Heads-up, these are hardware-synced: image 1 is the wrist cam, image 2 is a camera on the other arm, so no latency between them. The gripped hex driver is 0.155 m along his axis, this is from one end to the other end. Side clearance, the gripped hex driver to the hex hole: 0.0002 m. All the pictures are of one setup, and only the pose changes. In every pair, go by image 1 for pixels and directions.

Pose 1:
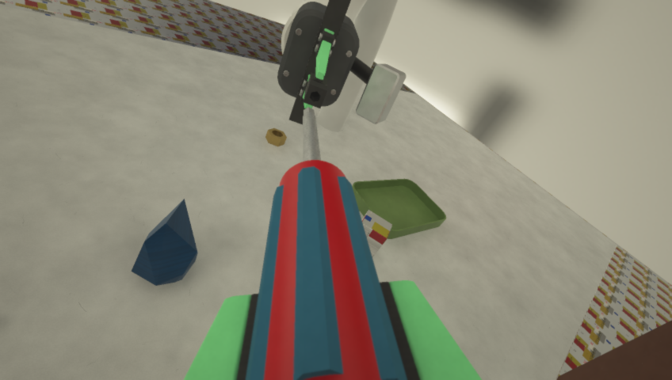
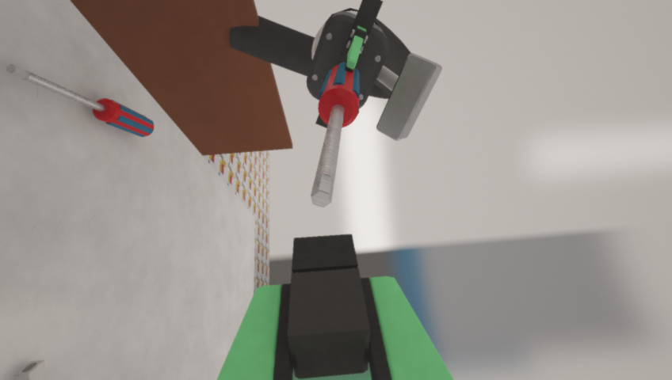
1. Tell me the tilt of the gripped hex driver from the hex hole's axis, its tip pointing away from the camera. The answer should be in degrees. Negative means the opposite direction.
8
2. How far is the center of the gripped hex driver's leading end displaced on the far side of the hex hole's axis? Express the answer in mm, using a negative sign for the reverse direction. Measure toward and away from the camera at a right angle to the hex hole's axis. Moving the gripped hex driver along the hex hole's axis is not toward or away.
-0.7
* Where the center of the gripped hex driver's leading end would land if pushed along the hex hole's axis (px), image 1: [310, 94]
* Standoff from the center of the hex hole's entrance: 27.6 mm

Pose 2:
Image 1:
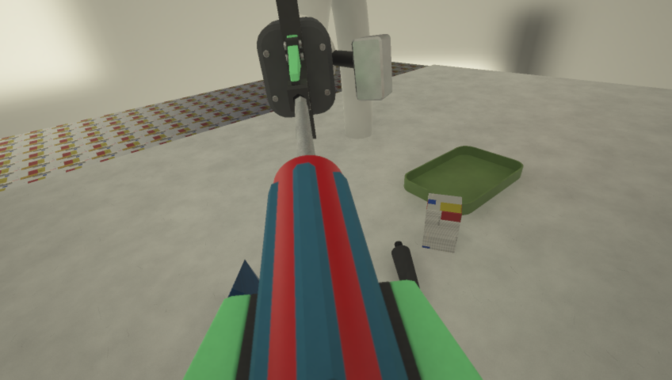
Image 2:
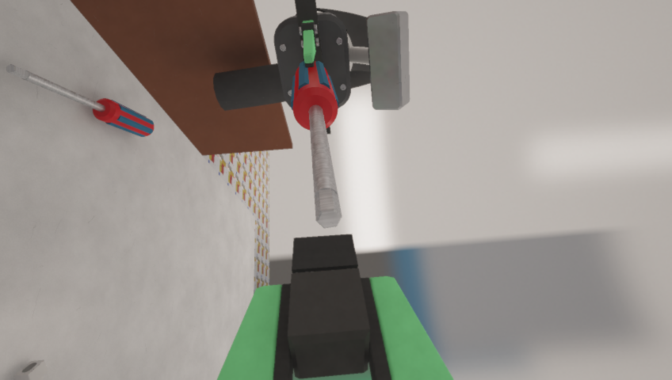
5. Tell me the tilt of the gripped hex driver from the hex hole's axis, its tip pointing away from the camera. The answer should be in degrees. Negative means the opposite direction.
-1
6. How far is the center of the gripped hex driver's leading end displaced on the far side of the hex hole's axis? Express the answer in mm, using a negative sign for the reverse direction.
-2.0
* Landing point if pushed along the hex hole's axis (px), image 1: [300, 96]
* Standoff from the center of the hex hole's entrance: 11.5 mm
